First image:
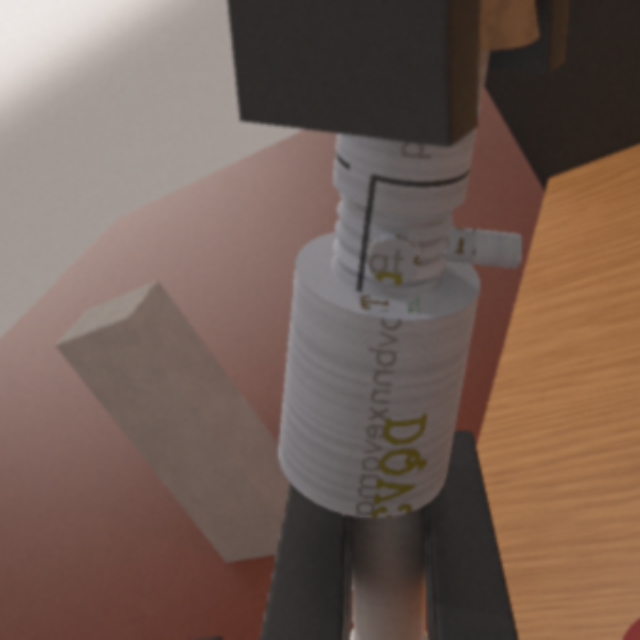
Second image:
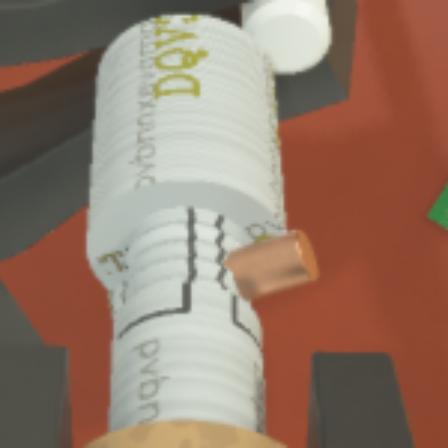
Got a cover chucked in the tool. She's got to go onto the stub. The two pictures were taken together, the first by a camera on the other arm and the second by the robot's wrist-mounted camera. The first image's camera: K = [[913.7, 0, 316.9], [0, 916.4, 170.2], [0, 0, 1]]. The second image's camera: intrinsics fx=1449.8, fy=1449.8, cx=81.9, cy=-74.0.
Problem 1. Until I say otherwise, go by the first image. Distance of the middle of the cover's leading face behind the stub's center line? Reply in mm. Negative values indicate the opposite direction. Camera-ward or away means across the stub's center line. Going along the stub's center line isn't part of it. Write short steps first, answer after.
The first image: leading end at [362, 457], stub at [385, 431]
The second image: leading end at [185, 80], stub at [287, 42]
Let g be the gap along the axis, d the offset away from the first image's camera, and s the offset to the right in the first image
s ≈ -3.0 mm
In the first image it looks -3.0 mm out along the axis: 0.82 g + 0.57 d + 0.01 s = -3.0
In the second image it looks -11.7 mm across the axis (right is positive): 0.94 d + 0.33 s = -11.7
Solving: g = 4.3 mm, d = -11.4 mm
Answer: -11.4

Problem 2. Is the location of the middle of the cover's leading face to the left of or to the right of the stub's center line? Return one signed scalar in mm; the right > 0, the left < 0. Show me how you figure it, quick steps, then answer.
Leading end at [362, 457], stub at [385, 431]
Gap along the axis ≈ 4.2 mm
Pushed straight on, it lands at [363, 488]
Its miss has a component of 24.0 px to the left
Scale that way ≈ 8.07 px/mm
Offset = 24.0 / 8.07 = 3.0 mm
Answer: -3.0

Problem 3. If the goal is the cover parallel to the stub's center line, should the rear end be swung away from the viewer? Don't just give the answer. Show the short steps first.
If it were straight, the cover would be seen about 54° from end-on
It's seen about 51° from end-on
Its rear end leans 54 - 51 = 3° toward the viewer, so its leading end points away from the viewer
Answer: yes

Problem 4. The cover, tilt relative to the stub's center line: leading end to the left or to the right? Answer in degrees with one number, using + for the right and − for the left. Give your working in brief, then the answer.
Leading end at [362, 457]
30 mm back along its center line: [393, 226]
If it were straight, that would be at [356, 218]
The difference has a component of 36.6 px to the right
At about 9.51 px/mm, that's 36.6 / 9.51 = 3.8 mm
Its rear end leans asin(3.8 / 30) = 7° that way, so its leading end points to the left
Answer: -7
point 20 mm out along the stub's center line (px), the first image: [384, 291]
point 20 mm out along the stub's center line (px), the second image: [298, 148]
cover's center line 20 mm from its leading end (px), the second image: [186, 213]
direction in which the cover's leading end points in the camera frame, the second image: [0.05, -0.59, 0.81]
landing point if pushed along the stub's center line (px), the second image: [185, 59]
